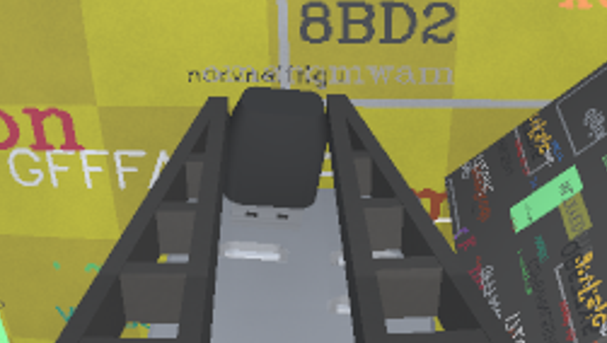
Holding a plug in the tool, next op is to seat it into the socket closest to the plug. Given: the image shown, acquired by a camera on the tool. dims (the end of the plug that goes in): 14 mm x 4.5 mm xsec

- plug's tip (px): [265, 220]
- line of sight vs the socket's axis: 49°
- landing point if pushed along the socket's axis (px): [264, 249]
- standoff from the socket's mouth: 7.9 mm
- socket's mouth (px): [252, 250]
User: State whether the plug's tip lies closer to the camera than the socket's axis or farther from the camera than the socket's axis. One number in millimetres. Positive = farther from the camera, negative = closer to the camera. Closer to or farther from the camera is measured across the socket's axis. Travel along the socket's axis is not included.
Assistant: 0.5
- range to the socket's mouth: 17.7 cm
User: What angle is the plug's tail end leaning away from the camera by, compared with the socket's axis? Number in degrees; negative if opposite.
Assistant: -11
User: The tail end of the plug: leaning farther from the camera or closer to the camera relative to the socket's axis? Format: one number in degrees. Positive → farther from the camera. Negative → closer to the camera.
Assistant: -11
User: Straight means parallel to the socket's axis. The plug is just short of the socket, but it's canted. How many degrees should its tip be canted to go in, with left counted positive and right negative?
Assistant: -4°
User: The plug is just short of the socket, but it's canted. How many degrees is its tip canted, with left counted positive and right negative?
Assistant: +4°
